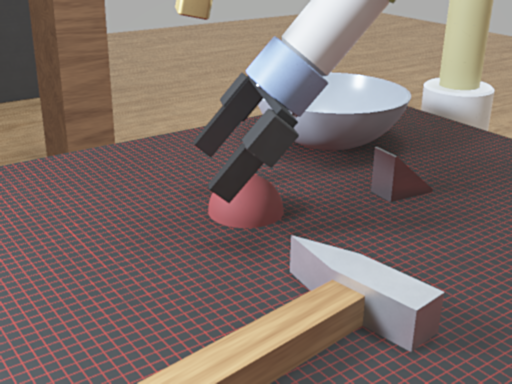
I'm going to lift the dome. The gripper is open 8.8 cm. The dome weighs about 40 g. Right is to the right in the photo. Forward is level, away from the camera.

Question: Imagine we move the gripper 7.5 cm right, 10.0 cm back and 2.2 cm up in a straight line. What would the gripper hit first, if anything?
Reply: Nothing
